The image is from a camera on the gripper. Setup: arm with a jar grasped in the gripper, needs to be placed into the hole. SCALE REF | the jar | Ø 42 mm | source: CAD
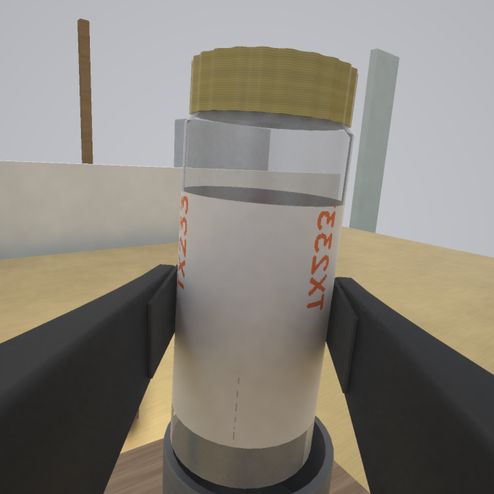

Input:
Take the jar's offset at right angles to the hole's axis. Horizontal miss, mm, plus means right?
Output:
-3 mm
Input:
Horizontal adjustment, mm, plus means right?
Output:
3 mm
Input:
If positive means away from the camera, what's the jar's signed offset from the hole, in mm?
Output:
-3 mm
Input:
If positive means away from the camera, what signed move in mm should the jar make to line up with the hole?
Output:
+3 mm
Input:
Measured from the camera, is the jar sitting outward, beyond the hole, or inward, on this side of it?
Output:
Inward
